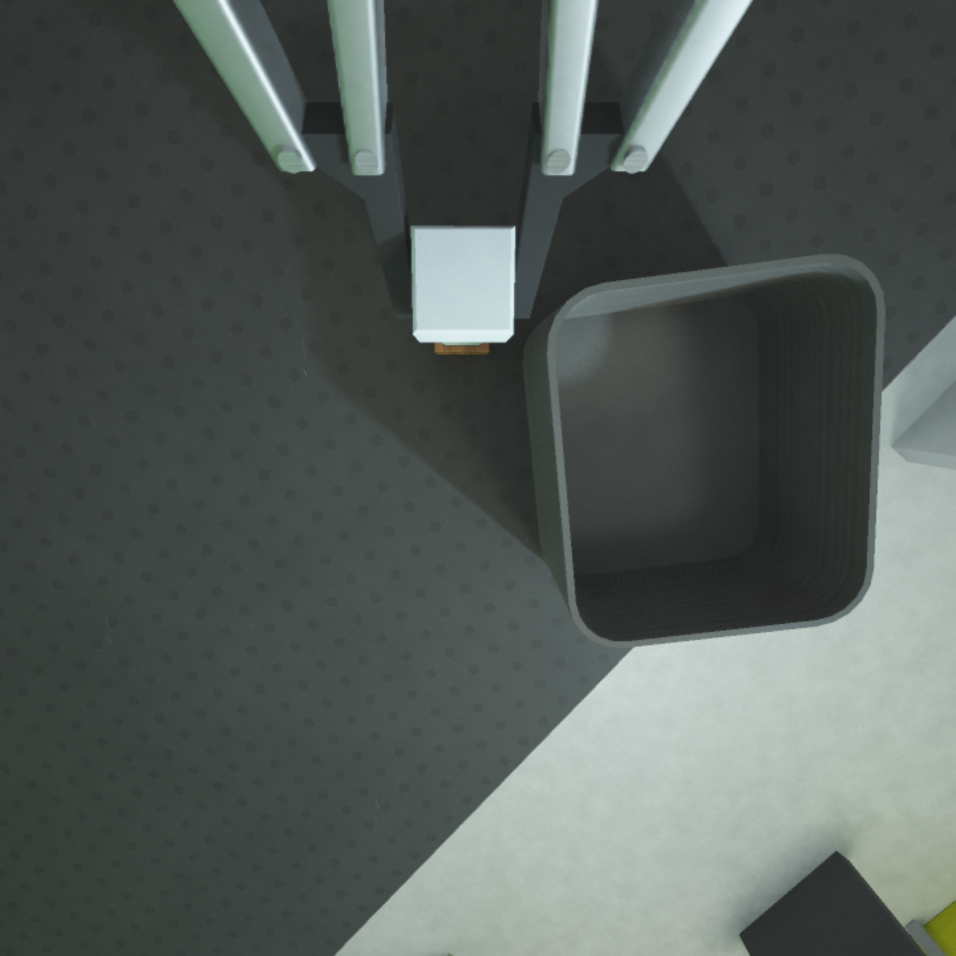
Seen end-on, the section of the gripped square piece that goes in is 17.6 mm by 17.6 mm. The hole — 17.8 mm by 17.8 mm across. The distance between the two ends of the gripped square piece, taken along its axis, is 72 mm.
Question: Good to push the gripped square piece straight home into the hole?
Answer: Yes. It's lined up and straight, so slide it straight in.

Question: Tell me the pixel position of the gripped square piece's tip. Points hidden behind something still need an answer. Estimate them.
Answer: [462, 321]

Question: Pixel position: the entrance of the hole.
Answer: [461, 322]

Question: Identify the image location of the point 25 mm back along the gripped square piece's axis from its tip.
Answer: [462, 311]

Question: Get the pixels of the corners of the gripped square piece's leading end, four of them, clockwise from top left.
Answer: [439, 298], [484, 298], [484, 345], [439, 345]

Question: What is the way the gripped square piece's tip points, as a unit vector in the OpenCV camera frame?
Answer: [-0.01, -0.19, 0.98]

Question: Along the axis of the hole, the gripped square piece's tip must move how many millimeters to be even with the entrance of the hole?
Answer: Can't tell exactly when looking along the axis: about 0 to 18 mm. A side view would settle it.

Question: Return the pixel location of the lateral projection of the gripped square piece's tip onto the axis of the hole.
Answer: [461, 321]

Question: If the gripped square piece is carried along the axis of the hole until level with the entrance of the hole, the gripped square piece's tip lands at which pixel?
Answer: [462, 323]
